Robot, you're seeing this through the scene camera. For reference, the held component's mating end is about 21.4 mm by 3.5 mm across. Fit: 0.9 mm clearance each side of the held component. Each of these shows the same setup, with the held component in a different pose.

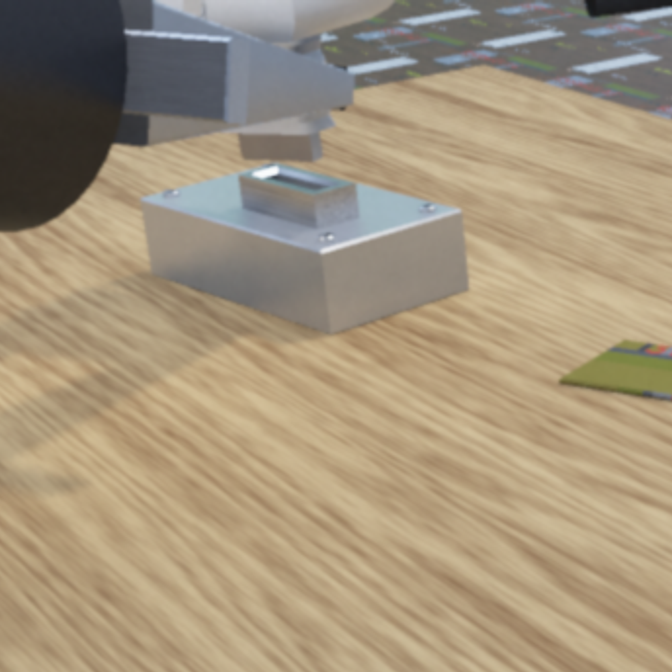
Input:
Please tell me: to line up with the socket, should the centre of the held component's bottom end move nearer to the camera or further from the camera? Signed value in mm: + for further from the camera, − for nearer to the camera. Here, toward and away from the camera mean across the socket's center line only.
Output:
3

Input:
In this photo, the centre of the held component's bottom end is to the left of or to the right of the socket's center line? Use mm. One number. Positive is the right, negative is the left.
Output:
-3

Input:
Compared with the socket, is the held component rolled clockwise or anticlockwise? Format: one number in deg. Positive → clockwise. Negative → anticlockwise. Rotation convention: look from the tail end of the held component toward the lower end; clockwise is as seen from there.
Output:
-15

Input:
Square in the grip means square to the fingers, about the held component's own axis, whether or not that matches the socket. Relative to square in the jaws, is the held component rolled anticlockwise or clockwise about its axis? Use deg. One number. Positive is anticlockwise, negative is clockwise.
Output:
-1

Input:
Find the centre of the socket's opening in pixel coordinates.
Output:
(296, 178)

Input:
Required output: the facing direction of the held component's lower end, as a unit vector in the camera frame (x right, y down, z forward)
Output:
[0.10, 0.93, 0.36]

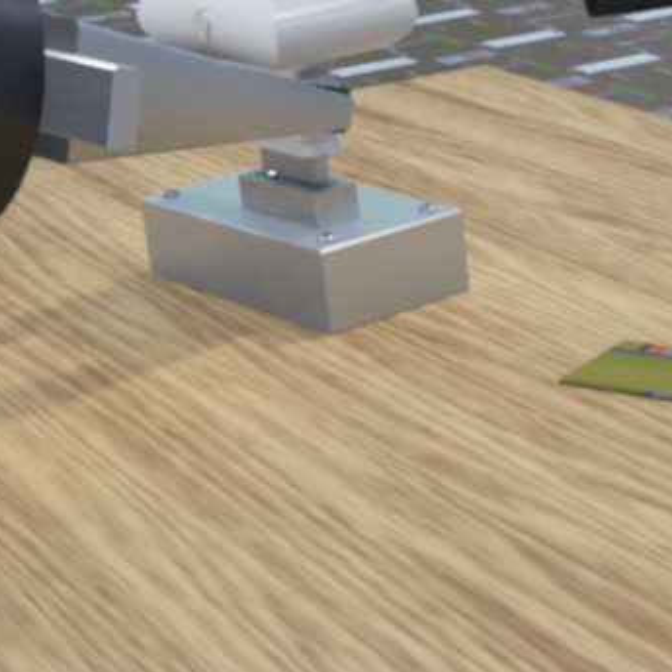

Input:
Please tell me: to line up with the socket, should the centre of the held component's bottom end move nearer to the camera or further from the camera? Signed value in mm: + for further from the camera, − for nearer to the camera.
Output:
0

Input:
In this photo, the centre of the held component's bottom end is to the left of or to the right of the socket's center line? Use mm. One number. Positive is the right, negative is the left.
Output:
0

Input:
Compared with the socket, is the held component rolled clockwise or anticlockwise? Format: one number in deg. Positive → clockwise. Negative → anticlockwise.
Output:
0

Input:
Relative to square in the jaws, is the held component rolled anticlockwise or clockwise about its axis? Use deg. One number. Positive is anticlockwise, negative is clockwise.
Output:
0

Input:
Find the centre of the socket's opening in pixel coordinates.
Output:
(296, 178)

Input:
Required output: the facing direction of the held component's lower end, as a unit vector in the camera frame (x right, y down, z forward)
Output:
[0.05, 0.92, 0.39]

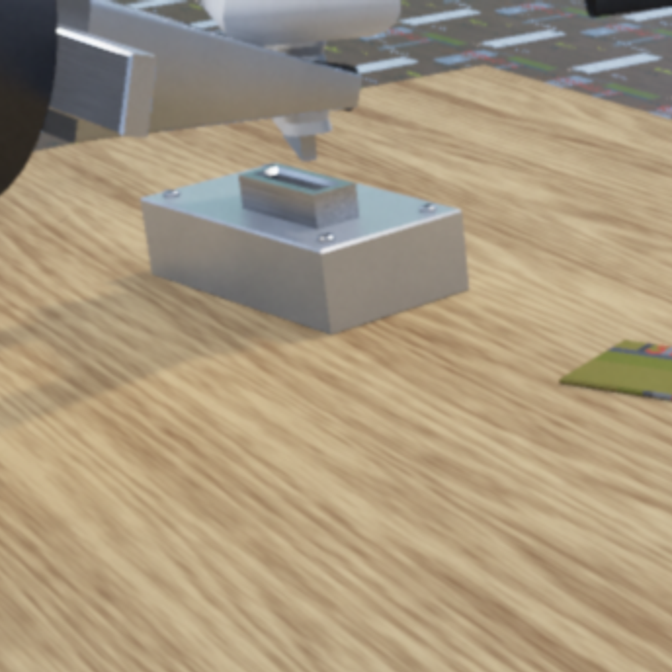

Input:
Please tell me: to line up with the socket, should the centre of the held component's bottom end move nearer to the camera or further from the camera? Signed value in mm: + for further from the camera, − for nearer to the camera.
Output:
2

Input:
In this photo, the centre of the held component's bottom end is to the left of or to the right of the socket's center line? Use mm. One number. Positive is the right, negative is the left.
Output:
2

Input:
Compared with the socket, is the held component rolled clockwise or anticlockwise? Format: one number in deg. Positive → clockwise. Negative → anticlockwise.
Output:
24

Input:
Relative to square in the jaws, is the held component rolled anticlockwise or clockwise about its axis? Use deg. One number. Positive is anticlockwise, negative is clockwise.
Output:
-24

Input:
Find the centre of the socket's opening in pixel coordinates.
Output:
(296, 178)

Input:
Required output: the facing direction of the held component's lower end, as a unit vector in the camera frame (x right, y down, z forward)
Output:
[0.00, 0.90, 0.44]

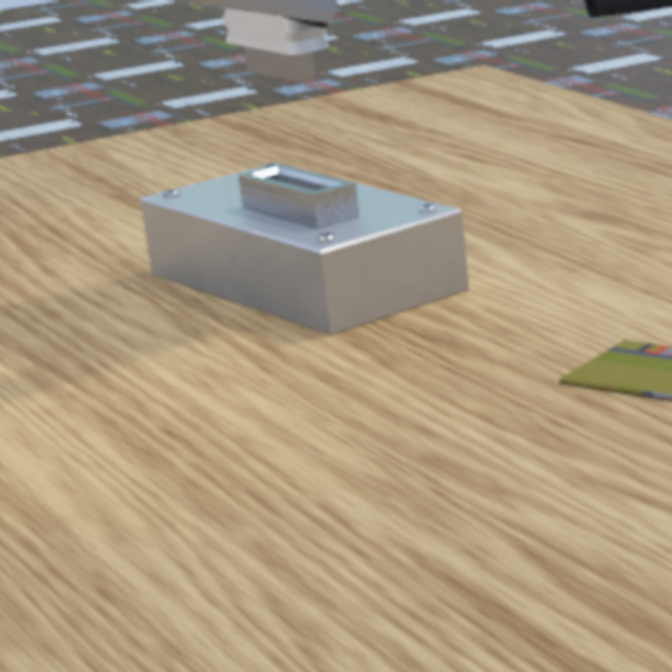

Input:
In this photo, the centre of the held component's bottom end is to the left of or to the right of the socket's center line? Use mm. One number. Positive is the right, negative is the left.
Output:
-1

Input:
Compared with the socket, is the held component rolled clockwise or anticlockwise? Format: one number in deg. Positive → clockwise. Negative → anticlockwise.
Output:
0

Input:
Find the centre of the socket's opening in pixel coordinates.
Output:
(296, 178)

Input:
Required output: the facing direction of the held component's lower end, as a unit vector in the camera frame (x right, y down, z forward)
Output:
[0.05, 0.92, 0.39]

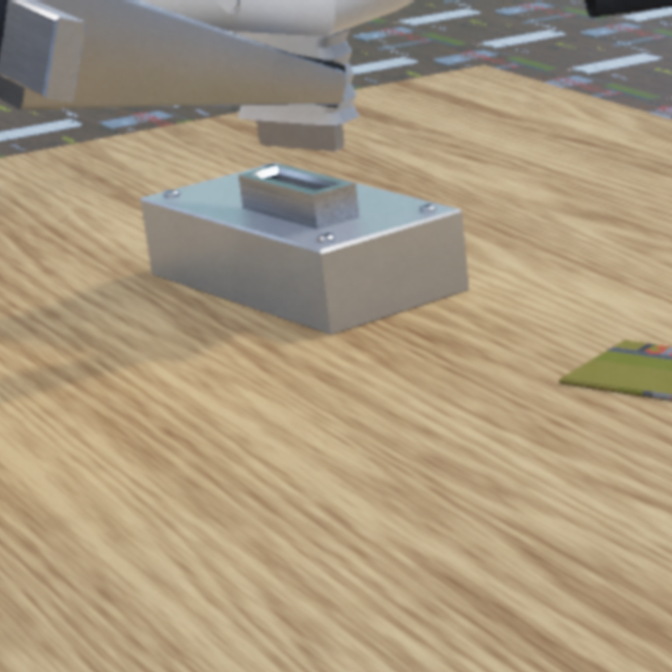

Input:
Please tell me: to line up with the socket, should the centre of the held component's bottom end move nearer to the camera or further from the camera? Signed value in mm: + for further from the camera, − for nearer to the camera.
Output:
-1

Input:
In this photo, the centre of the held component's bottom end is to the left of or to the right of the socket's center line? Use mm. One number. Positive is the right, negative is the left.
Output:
2

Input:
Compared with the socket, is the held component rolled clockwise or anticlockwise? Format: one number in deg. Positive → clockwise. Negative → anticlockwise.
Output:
-19

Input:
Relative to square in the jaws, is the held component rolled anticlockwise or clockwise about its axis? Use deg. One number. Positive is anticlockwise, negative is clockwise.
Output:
28

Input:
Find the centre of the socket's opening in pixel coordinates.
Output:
(296, 178)

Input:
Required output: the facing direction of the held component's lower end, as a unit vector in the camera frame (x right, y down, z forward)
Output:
[0.05, 0.91, 0.40]

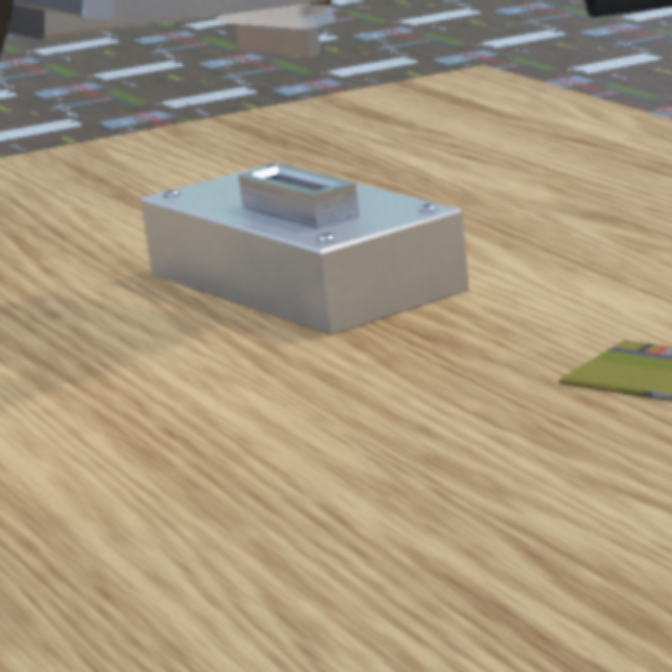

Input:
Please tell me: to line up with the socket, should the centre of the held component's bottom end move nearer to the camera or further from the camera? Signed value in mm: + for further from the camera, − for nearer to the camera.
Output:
0

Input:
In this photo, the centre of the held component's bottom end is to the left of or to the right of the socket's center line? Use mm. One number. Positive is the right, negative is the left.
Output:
0

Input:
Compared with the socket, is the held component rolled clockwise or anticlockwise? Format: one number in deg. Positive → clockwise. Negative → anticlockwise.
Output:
-14

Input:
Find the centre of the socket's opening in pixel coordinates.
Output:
(296, 178)

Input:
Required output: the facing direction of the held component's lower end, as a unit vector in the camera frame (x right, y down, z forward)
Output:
[0.05, 0.92, 0.39]

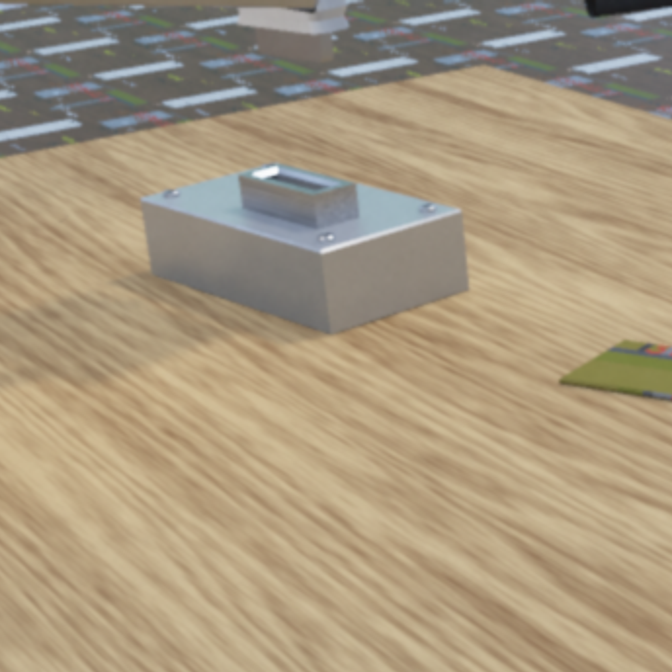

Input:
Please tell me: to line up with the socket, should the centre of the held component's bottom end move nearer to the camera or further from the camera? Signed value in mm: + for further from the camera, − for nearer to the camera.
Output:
4

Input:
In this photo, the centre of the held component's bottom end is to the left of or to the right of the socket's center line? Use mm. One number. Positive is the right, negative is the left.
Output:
3

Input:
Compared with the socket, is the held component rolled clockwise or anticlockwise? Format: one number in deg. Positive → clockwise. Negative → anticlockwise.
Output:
-6

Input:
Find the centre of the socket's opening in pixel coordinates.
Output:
(296, 178)

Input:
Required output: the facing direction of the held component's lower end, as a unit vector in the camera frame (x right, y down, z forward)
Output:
[0.04, 0.92, 0.38]

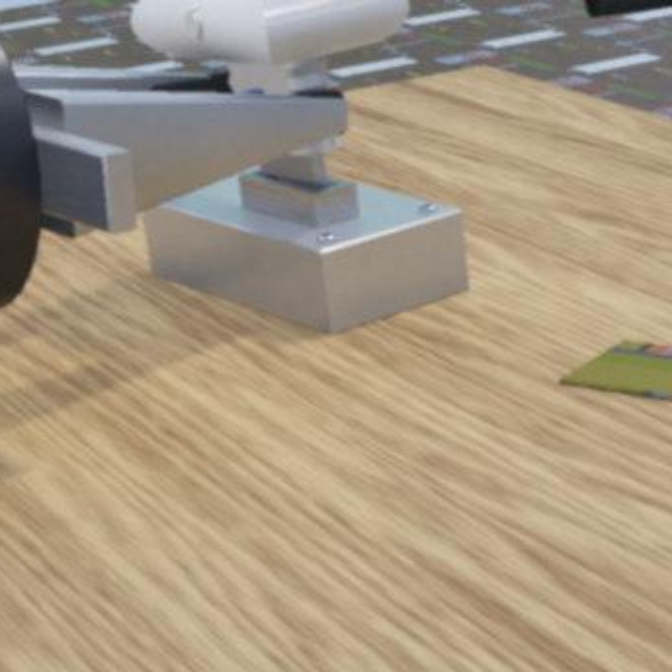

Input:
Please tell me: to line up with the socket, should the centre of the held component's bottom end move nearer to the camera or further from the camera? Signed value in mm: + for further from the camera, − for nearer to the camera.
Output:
0

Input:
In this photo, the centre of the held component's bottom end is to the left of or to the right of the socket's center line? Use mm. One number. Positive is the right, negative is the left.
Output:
0

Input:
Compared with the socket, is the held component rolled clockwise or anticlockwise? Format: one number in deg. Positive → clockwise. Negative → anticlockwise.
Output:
0

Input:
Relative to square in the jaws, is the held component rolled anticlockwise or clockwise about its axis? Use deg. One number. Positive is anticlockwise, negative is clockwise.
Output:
0

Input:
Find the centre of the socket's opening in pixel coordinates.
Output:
(296, 178)

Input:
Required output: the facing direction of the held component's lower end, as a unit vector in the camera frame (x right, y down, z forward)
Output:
[0.09, 0.93, 0.36]
